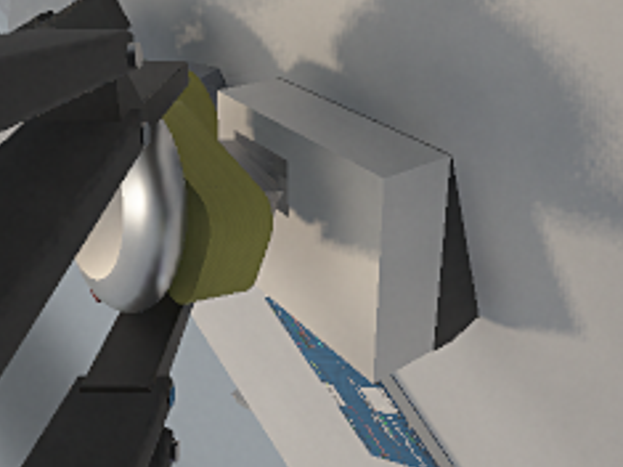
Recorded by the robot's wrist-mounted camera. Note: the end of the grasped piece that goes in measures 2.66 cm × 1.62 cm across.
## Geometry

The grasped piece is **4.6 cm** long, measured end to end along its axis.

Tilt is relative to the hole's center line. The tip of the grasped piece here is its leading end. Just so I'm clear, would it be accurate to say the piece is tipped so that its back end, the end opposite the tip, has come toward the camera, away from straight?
Yes

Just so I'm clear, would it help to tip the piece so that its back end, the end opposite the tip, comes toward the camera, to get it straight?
No

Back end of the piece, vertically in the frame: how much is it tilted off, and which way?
10°, up

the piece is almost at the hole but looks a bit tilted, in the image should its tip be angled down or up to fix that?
its tip should be angled up.

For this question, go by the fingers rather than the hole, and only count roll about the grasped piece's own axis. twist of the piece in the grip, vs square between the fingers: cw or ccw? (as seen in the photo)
cw

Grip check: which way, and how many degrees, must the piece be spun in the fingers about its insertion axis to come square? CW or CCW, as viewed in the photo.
CCW 16°

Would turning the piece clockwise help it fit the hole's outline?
No.

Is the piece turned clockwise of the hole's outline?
Yes.

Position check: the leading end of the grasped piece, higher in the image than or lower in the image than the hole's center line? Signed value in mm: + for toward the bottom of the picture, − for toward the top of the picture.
3.4

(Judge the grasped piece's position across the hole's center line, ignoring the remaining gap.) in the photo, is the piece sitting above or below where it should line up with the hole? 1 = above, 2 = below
2

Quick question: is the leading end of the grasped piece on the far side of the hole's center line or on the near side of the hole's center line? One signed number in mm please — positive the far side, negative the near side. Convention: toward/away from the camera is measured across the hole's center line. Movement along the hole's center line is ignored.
-2.7

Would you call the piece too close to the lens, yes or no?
Yes
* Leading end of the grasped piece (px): x=251, y=187
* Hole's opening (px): x=260, y=172
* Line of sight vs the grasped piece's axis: 56°
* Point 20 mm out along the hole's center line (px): x=198, y=190
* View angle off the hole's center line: 61°
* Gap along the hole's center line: 5.7 mm
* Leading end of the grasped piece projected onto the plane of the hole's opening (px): x=268, y=182
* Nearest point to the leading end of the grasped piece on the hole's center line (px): x=243, y=177
